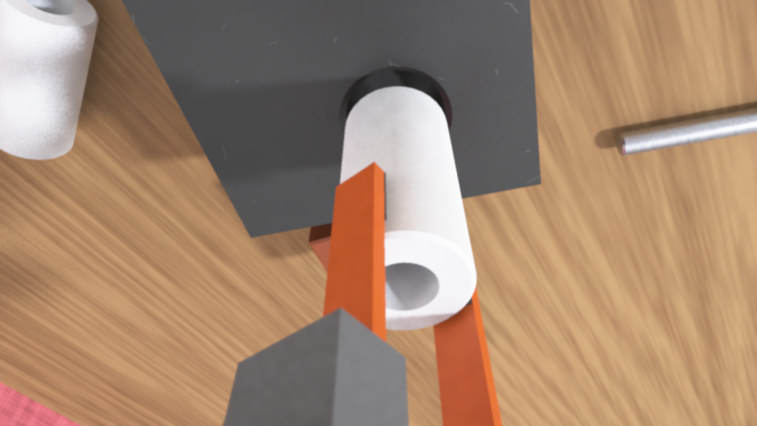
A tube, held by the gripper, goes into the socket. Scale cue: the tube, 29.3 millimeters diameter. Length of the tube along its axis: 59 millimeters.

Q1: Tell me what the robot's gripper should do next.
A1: It's lined up and straight, so slide it straight in.
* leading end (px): [396, 133]
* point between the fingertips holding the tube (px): [407, 226]
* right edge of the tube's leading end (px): [447, 130]
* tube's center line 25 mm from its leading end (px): [398, 185]
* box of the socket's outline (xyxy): [346, 73, 445, 160]
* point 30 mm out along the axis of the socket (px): [397, 179]
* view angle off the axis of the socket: 30 degrees
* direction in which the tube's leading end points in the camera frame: [0.00, -0.64, 0.77]
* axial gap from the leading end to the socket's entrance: 7.6 mm
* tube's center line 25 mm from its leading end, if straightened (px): [398, 185]
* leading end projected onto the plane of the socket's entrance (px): [395, 119]
